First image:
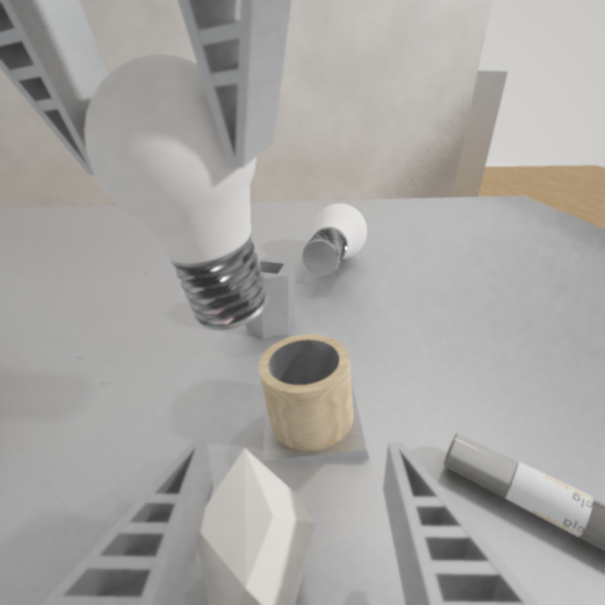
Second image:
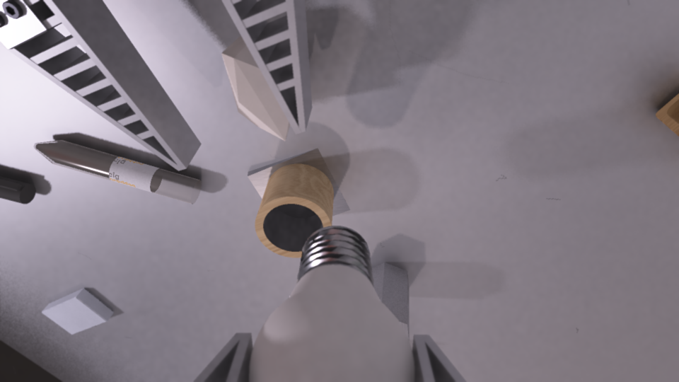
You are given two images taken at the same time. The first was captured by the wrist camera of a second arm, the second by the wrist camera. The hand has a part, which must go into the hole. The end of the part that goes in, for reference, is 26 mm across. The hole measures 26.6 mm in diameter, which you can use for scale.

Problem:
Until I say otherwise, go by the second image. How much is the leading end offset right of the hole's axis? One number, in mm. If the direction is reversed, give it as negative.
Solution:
18.4

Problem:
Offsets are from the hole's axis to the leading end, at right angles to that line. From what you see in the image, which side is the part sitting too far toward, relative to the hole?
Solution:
The right

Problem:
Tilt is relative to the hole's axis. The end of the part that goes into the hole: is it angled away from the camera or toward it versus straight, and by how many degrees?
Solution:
Away from the camera, 8.1°

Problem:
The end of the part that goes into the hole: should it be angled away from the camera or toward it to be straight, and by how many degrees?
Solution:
Toward the camera, 8.1°

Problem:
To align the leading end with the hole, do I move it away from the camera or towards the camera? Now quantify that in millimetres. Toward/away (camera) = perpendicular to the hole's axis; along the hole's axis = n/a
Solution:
Away, 11.0 mm

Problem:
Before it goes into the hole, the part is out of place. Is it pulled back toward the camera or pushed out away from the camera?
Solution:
Pulled back
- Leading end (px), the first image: (232, 307)
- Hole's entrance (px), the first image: (303, 360)
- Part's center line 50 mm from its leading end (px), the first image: (180, 160)
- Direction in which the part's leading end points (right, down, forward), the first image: [0.17, 0.78, 0.60]
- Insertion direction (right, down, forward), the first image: [0.11, 0.86, 0.50]
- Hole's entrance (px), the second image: (293, 228)
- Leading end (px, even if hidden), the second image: (336, 253)
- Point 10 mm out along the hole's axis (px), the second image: (290, 243)
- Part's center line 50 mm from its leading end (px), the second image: (332, 358)
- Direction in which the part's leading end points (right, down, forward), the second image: [0.01, -0.41, 0.91]
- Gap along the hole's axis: 26.0 mm
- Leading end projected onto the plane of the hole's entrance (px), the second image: (337, 213)
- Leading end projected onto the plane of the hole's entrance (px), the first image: (246, 366)

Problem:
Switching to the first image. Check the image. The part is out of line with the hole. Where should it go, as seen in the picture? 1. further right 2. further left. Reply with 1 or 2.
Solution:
1
